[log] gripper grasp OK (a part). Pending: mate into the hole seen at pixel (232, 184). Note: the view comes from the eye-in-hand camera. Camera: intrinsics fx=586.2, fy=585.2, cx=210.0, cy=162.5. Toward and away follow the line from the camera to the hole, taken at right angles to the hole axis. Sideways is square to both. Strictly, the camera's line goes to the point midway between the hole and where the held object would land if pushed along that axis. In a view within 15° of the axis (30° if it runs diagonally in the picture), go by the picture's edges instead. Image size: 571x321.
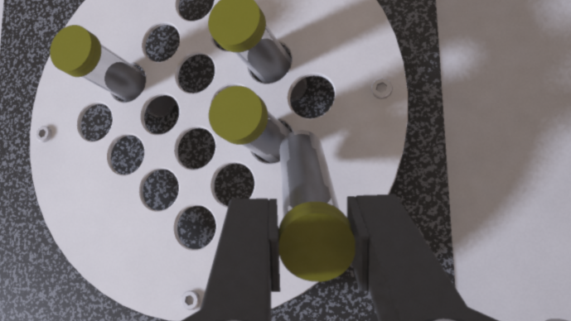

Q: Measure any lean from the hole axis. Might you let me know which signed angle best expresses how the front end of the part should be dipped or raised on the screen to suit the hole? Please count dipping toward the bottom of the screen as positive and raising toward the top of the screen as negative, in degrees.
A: +17°

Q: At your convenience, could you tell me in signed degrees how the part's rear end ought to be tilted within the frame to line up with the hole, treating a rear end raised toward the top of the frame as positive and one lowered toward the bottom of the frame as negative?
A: +17°

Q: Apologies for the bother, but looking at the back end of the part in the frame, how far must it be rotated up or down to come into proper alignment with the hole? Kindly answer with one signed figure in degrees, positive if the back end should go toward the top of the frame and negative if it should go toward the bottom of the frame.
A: +17°

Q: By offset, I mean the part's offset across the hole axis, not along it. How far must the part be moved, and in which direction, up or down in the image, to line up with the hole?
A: 21.9 mm down

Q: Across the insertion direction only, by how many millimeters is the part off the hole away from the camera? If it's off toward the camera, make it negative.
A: -18.1 mm

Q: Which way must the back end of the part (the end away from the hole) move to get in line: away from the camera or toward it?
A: Away from the camera
